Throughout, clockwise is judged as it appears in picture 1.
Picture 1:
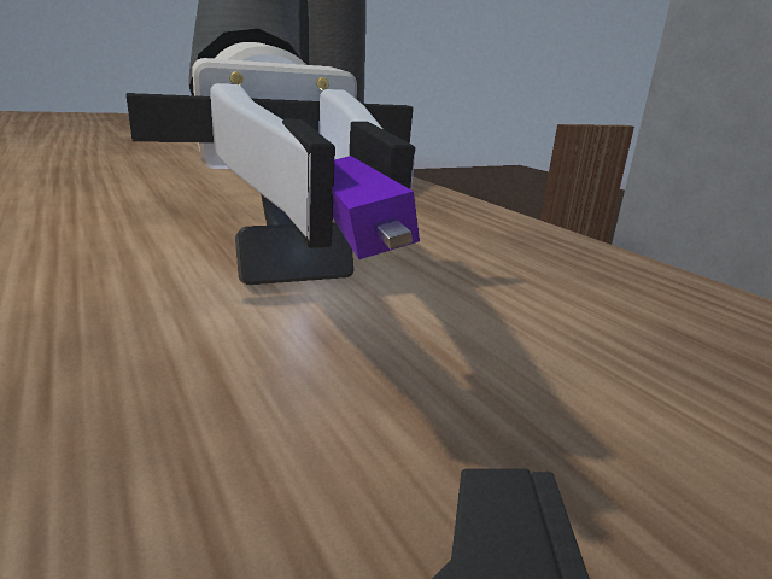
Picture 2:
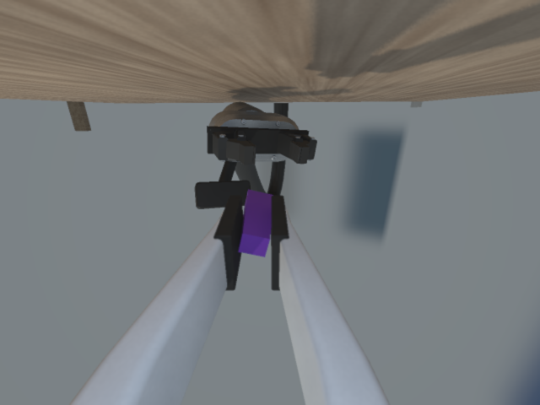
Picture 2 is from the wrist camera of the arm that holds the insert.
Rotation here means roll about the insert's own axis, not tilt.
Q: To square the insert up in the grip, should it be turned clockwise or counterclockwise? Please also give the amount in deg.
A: 13.9 deg clockwise

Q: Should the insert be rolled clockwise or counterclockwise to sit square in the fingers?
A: clockwise
